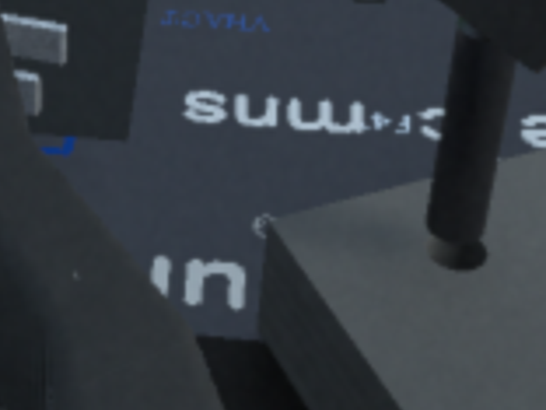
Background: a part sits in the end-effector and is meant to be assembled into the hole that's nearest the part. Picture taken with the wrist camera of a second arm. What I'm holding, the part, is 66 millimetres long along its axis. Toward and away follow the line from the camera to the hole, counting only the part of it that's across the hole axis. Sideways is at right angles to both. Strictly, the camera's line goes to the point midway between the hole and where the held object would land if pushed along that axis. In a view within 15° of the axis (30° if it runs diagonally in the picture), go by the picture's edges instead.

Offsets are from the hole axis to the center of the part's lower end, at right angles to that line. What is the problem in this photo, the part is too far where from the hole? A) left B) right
A
